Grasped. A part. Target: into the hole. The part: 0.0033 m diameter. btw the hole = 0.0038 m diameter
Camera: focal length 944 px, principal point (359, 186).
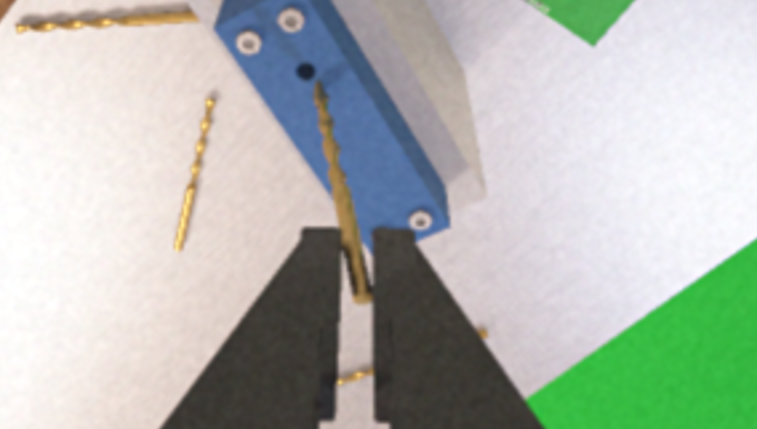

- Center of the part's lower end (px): (319, 86)
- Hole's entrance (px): (306, 72)
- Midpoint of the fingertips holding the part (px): (357, 249)
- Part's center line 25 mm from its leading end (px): (335, 165)
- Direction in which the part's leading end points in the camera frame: [-0.15, -0.64, 0.76]
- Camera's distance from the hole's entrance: 18.7 cm
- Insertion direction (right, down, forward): [0.01, -0.56, 0.83]
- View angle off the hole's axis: 27 deg
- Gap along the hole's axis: 0.4 mm
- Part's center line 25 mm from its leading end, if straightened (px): (313, 153)
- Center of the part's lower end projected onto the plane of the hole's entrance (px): (319, 85)
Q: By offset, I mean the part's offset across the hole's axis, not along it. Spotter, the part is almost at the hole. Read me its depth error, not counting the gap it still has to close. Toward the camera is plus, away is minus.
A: -2.7 mm
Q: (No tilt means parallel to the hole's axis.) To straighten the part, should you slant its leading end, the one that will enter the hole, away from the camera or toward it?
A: away
